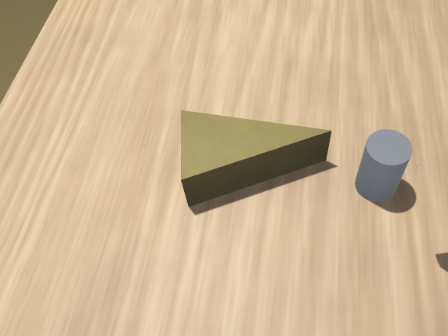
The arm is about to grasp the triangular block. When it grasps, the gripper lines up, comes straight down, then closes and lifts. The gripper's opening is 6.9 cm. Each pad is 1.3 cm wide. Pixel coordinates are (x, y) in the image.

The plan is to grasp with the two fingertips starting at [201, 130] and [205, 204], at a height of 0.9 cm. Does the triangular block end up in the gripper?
Yes
